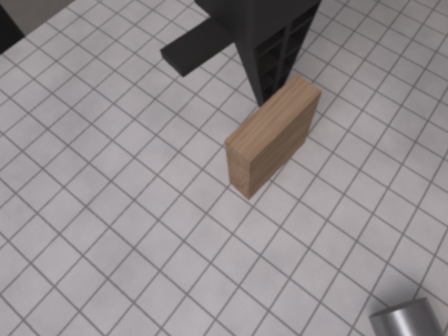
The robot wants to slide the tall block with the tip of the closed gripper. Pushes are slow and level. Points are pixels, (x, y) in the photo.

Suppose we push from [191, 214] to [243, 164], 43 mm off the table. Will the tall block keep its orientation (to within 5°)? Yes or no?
Yes
